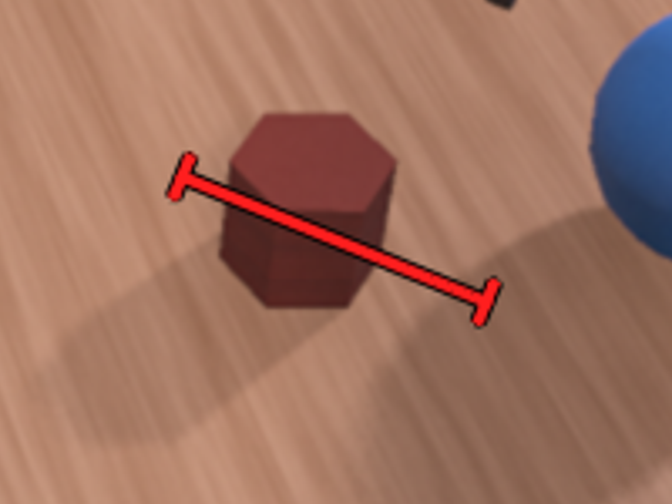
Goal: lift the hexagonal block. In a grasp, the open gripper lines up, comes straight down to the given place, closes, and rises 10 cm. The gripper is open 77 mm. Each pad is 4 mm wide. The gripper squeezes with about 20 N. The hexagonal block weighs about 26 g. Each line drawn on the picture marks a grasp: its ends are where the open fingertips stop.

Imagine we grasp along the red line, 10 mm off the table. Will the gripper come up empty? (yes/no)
no
